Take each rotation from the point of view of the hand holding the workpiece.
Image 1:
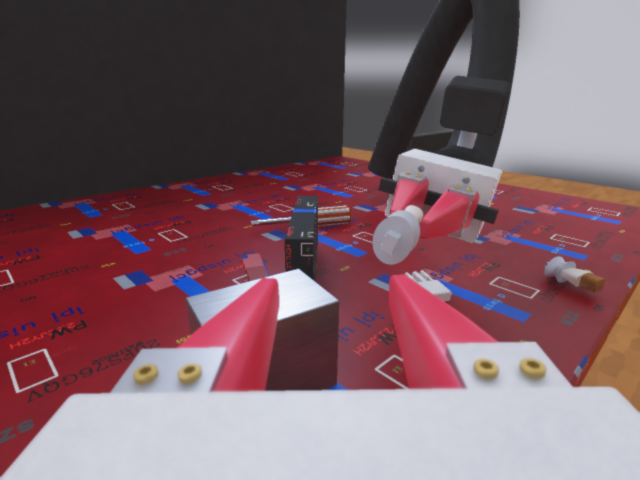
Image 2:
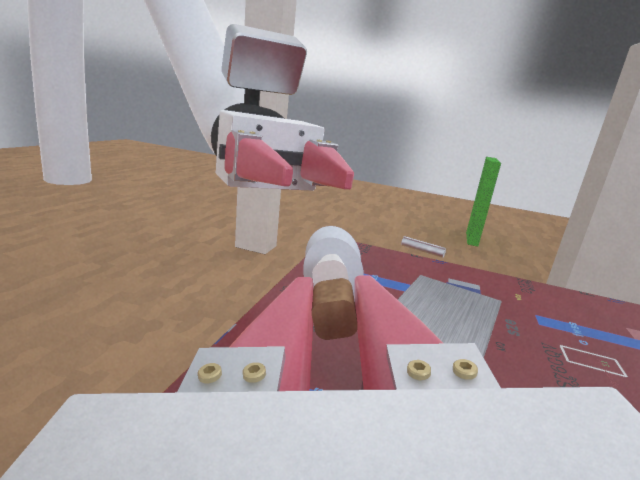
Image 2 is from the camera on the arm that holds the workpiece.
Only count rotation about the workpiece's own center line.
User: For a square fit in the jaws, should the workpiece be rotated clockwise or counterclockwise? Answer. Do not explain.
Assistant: clockwise
